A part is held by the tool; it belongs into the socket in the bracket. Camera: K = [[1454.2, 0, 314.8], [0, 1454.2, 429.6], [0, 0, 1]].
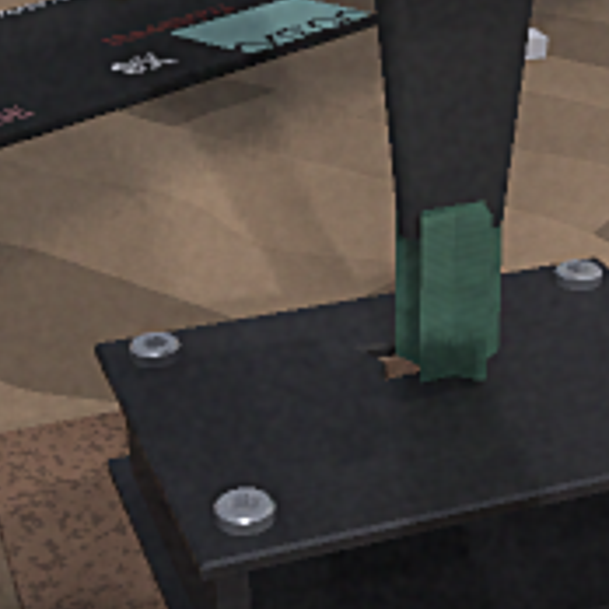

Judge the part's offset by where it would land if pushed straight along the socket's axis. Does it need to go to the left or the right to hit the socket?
left
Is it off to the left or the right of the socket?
right
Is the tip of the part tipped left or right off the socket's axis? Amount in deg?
Right, 1°
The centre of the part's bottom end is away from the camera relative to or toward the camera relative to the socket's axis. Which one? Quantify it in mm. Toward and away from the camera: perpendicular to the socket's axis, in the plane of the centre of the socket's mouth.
Toward, 2.0 mm
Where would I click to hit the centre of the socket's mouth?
(415, 354)
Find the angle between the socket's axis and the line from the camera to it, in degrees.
62°
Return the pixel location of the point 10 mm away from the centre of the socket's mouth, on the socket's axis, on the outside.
(416, 267)
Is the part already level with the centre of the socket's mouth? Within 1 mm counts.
Yes
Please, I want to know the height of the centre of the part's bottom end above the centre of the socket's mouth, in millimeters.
0.2 mm
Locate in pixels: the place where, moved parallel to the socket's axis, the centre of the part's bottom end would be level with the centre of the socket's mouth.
(448, 363)
